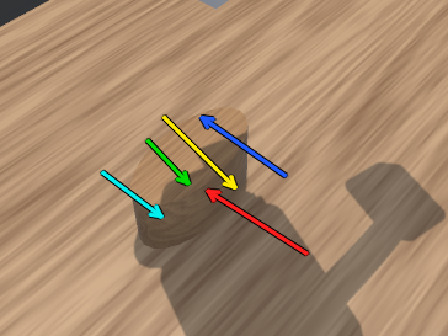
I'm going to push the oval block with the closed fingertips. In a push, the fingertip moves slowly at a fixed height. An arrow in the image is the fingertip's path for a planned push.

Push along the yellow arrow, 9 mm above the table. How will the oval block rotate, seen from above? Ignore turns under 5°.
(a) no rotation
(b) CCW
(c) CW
c
